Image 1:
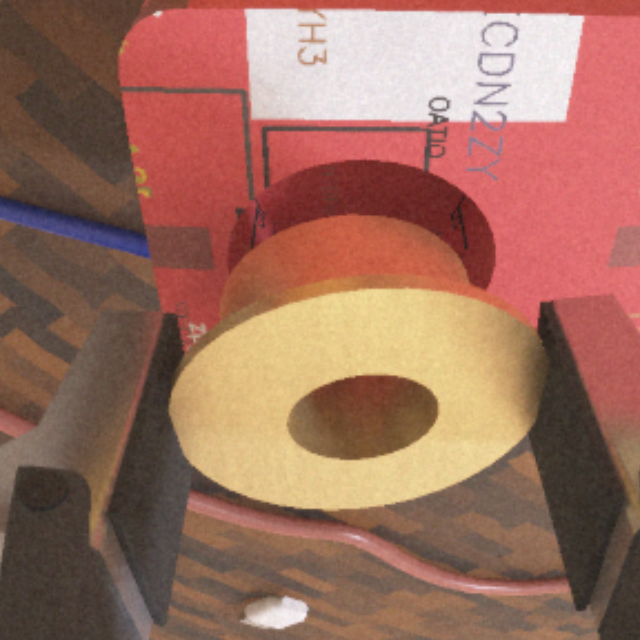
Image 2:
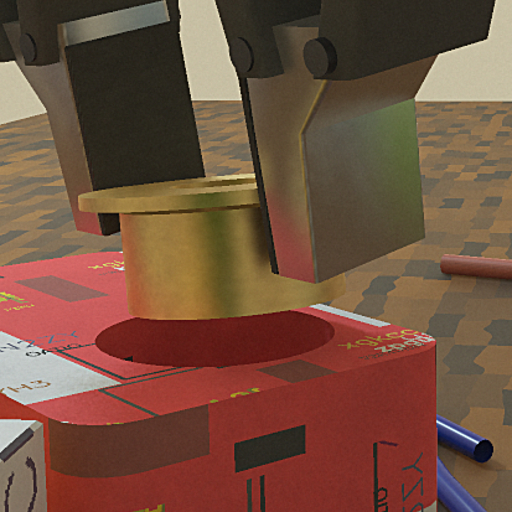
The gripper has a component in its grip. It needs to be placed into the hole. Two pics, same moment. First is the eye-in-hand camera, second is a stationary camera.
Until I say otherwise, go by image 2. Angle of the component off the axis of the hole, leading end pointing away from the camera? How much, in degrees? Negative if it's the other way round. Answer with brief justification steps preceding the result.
If it were straight, the component would be seen about 77° from end-on
It's seen about 82° from end-on
Its rear end leans 82 - 77 = 5° farther from the camera, so its leading end points closer to the camera
=> -5
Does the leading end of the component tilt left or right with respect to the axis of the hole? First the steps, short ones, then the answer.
Leading end at x=238, y=300
10 mm back along its center line: x=232, y=235
If it were straight, that would be at x=236, y=235
The difference has a component of 3.9 px left
At about 6.62 px/mm, that's 3.9 / 6.62 = 0.6 mm
Its rear end leans asin(0.6 / 10) = 3° that way, so its leading end points right
=> Right
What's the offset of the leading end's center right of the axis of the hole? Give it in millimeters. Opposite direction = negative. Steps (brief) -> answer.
Leading end at x=238, y=300, hole at x=216, y=334
Gap along the axis ≈ 5.2 mm
Pushed straight in, it lands at x=238, y=333
Its miss has a component of 22.8 px right
Scale that way ≈ 6.58 px/mm
Offset = 22.8 / 6.58 = 3.5 mm
=> 3.5
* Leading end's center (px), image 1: x=346, y=309
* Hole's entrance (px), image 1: x=361, y=267
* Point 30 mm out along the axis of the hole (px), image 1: x=366, y=456
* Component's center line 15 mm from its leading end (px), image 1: x=360, y=399
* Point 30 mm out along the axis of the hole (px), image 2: x=210, y=139
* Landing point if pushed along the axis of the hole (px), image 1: x=346, y=282
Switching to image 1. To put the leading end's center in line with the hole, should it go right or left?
Right
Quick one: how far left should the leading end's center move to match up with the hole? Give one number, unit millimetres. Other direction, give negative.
-2.2
